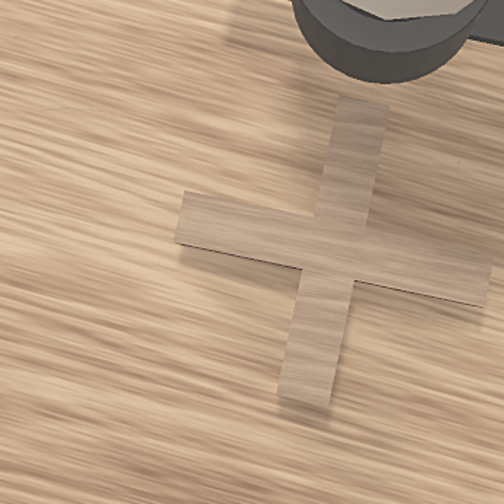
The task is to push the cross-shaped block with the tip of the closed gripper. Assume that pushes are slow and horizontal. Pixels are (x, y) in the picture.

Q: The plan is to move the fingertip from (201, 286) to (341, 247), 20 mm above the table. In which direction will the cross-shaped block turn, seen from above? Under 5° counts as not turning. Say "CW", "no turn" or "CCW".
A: no turn
